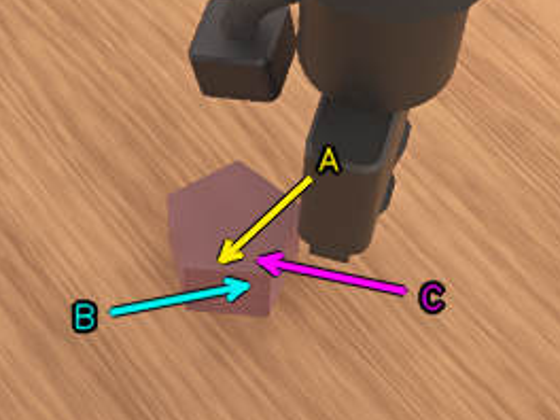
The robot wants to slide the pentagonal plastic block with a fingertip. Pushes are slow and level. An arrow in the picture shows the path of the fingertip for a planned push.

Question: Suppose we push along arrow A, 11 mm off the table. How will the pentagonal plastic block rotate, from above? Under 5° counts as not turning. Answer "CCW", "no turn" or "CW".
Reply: no turn
